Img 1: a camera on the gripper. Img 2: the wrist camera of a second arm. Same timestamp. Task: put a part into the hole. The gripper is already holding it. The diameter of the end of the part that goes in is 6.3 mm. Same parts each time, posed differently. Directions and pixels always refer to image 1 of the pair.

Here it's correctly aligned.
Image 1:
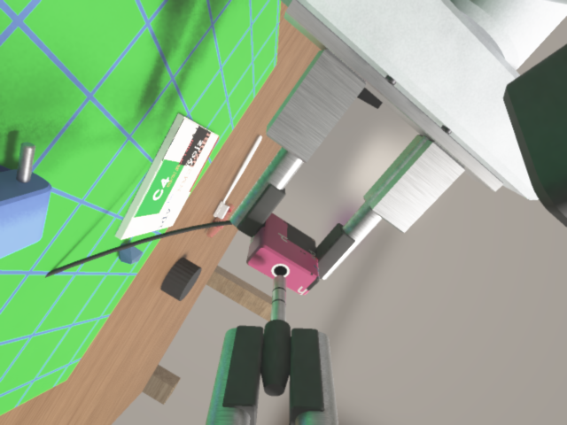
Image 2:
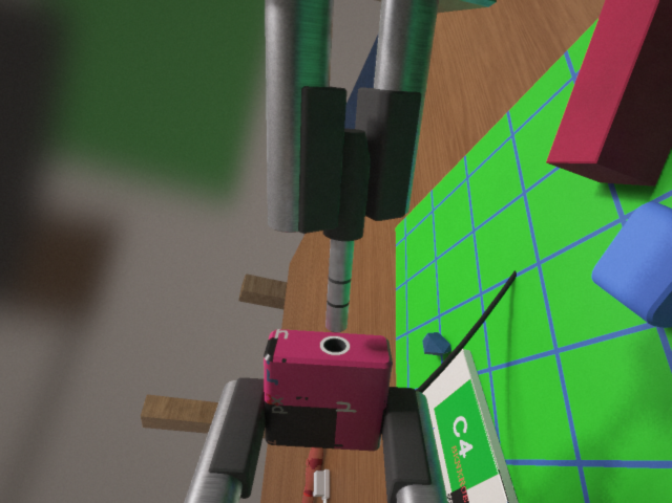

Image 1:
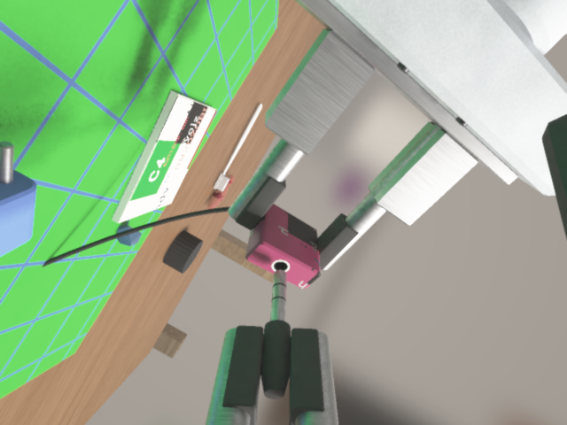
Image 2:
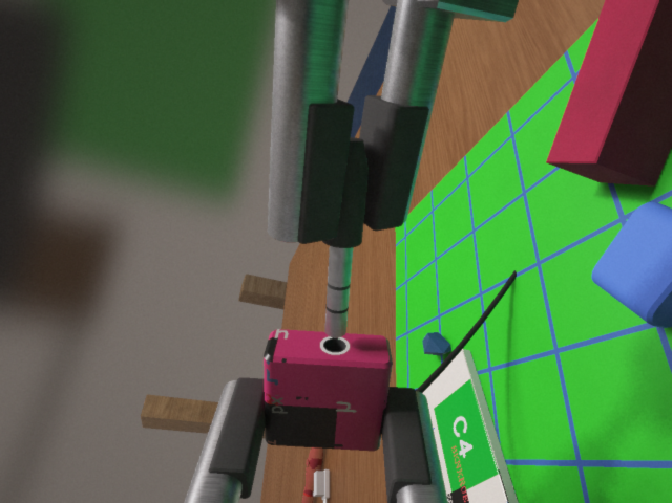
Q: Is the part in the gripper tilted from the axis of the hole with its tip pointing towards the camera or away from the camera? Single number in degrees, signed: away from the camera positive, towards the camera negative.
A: -0.2

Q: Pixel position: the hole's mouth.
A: (280, 266)

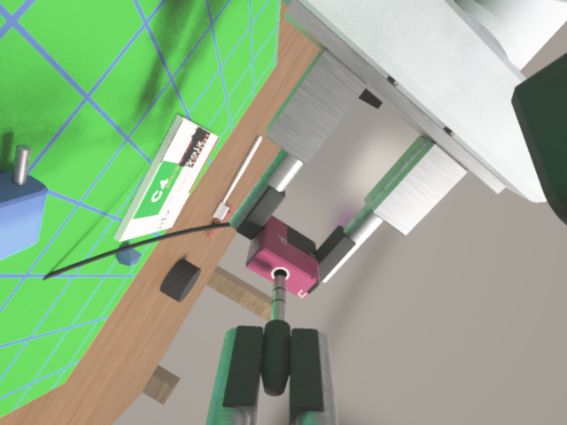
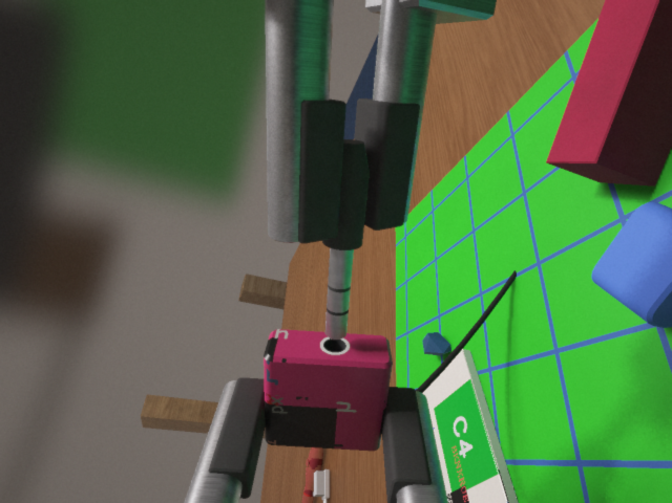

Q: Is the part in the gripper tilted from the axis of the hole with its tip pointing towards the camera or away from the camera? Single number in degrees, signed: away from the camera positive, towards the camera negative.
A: -0.1

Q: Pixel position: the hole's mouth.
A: (280, 274)

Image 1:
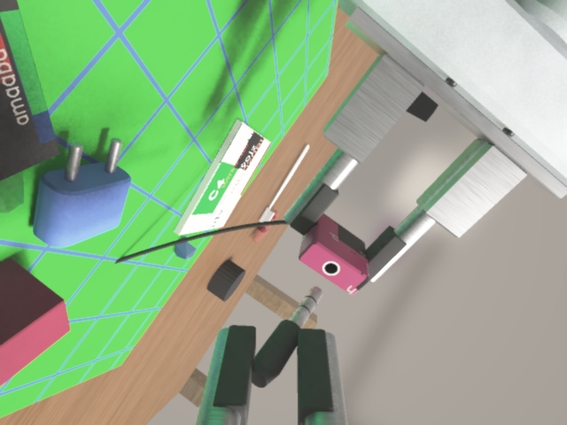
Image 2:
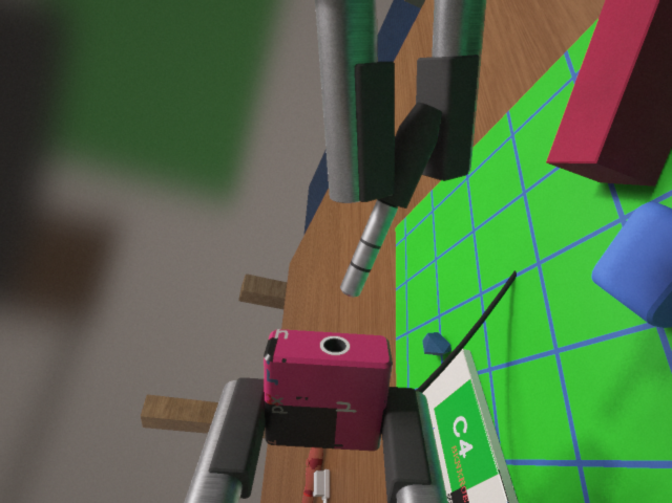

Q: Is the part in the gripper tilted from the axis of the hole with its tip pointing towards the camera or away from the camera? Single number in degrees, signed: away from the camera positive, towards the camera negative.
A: +5.2

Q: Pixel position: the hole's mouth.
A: (331, 268)
